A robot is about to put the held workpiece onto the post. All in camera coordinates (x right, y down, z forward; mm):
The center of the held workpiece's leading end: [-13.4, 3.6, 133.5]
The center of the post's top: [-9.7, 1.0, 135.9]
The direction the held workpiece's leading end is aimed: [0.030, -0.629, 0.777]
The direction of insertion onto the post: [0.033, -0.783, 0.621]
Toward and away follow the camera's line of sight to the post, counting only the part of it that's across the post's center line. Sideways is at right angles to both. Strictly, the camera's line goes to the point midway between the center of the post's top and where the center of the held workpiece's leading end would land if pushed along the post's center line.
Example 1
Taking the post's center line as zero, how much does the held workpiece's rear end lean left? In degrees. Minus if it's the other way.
2
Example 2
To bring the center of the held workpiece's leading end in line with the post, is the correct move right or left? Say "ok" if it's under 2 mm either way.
right
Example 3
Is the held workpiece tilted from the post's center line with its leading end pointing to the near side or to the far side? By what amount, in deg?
far side, 13 degrees
